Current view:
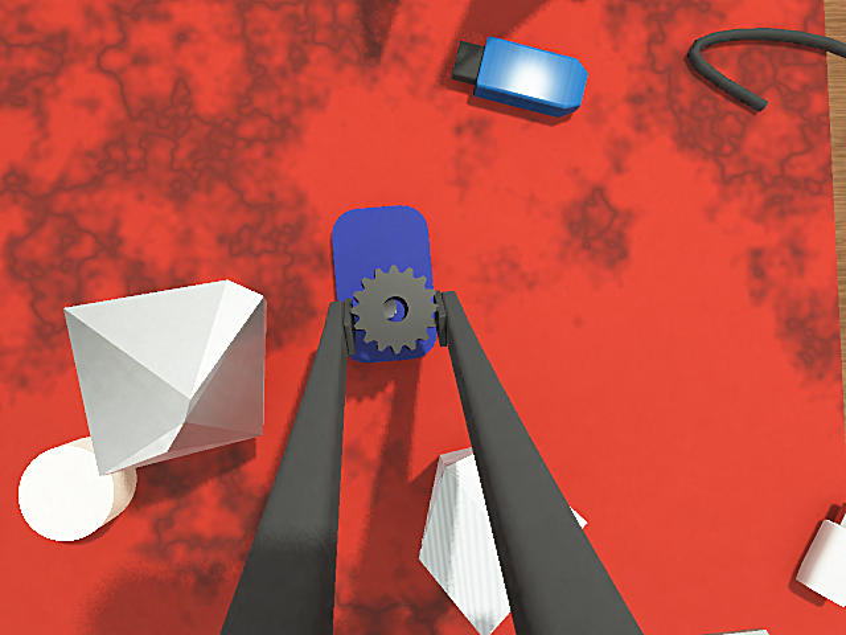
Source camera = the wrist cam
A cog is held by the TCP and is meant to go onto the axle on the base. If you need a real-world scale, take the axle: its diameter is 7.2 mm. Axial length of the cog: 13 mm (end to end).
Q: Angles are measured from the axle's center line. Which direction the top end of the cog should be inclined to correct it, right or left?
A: It should be inclined to the left.
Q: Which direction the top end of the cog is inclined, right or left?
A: It is inclined to the right.
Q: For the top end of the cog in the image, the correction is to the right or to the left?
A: left
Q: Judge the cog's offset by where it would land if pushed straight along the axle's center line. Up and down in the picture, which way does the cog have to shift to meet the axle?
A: Up
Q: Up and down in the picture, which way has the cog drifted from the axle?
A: Down
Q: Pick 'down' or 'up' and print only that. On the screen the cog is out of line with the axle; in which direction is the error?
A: down
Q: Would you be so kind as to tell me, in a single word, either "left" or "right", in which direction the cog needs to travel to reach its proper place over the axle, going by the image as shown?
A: left
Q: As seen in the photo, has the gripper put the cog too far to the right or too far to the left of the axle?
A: It has put it too far to the right.
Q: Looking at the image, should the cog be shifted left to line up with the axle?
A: Yes
